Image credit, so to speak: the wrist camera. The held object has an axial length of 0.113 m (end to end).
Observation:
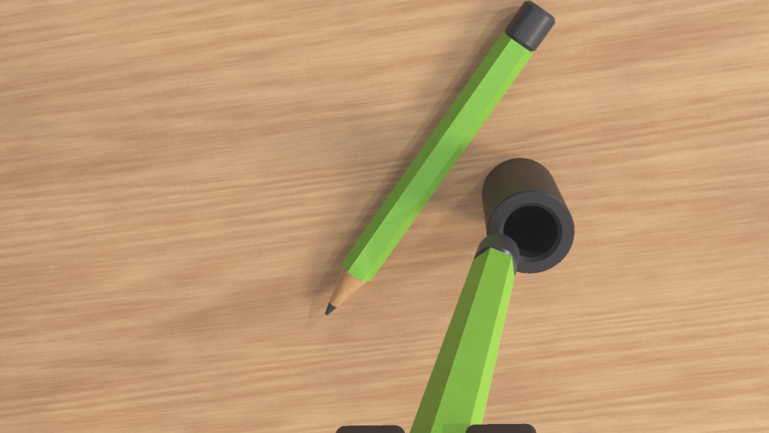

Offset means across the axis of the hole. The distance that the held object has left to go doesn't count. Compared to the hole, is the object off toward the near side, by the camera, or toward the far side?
Toward the far side, 1 mm.
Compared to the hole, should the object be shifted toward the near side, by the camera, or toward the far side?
Toward the near side, 1 mm.
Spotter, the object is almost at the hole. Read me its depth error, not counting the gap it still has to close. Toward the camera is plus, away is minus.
-1 mm
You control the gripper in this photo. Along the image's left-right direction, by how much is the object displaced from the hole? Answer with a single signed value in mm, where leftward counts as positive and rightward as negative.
+9 mm
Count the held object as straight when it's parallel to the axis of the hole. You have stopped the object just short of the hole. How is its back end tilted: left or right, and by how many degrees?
Left, 9°
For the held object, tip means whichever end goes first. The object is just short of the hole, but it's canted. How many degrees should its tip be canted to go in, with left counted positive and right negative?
+9°
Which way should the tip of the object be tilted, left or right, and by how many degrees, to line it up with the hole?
Left, 9 degrees
